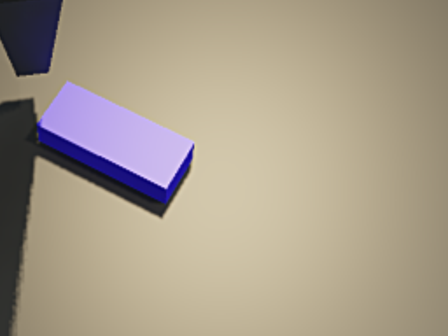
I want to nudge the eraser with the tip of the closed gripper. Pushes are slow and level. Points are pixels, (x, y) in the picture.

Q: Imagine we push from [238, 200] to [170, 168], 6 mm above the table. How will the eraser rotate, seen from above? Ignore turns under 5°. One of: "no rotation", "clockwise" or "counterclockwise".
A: no rotation

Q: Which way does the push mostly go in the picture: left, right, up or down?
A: left
